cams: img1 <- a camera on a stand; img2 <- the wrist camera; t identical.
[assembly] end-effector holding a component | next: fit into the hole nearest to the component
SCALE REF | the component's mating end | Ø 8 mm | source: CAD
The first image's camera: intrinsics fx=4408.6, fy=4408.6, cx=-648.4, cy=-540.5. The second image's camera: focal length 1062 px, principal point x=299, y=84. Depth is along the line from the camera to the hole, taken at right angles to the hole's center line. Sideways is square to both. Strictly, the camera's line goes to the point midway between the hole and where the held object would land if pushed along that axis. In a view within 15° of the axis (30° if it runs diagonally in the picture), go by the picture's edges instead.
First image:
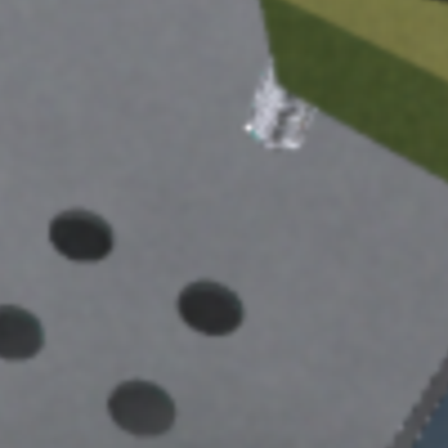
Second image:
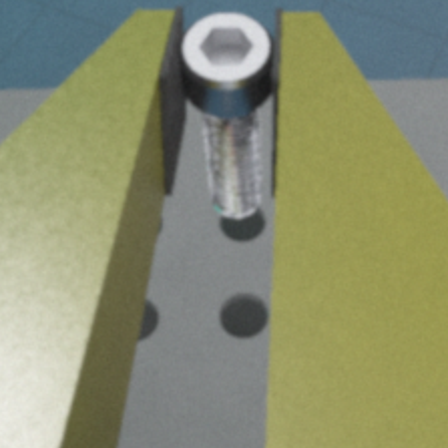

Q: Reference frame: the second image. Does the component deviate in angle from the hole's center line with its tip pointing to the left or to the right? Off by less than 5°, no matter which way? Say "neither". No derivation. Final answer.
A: neither

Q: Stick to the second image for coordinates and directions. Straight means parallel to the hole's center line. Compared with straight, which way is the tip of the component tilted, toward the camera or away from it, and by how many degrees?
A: Away from the camera, 3°

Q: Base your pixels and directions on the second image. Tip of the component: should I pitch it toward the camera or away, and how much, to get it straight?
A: Toward, 3°

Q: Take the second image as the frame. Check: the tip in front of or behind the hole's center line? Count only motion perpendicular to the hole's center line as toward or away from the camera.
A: In front

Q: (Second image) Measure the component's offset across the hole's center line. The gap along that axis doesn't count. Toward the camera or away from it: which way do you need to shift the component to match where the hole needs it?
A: Away
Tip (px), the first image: x=275, y=126
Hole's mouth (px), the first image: x=210, y=308
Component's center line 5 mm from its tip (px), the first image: x=284, y=105
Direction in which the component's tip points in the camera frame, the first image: [-0.08, 0.69, 0.72]
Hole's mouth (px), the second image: x=243, y=315
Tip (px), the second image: x=236, y=196
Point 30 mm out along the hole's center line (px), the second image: x=239, y=232
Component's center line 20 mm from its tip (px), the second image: x=231, y=125
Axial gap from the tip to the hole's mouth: 43 mm
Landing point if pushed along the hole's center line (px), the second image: x=243, y=321
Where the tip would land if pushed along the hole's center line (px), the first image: x=217, y=312
